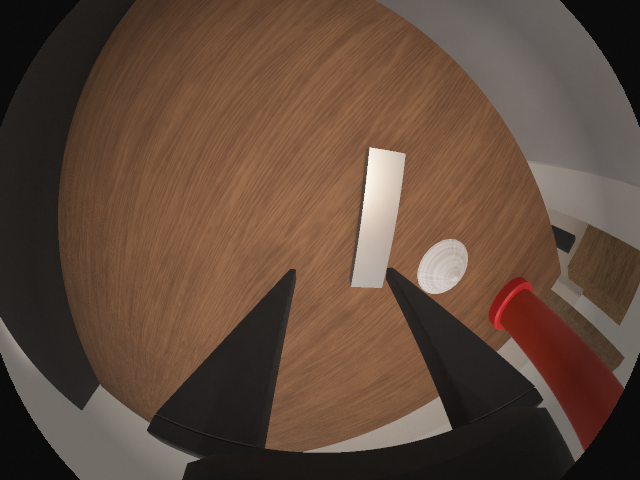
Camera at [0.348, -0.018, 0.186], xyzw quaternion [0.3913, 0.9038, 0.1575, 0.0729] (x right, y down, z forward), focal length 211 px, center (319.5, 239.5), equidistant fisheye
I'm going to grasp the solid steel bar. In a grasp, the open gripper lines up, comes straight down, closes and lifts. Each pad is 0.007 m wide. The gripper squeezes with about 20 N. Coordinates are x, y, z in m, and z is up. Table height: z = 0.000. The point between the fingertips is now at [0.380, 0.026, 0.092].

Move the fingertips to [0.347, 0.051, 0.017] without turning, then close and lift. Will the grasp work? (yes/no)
no

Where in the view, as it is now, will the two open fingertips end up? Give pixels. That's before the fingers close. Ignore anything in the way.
[354, 222] and [406, 223]
